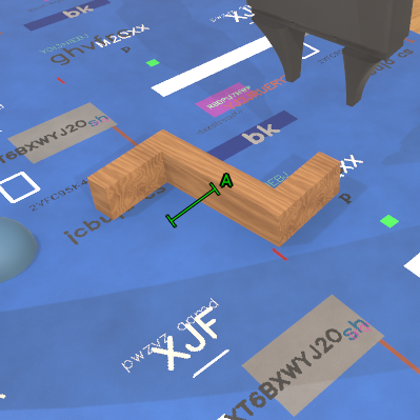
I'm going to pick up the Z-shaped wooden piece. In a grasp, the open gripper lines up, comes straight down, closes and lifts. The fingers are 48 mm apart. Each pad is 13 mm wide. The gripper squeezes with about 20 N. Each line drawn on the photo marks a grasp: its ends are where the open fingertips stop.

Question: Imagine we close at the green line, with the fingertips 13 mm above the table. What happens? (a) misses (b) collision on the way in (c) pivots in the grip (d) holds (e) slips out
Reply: b
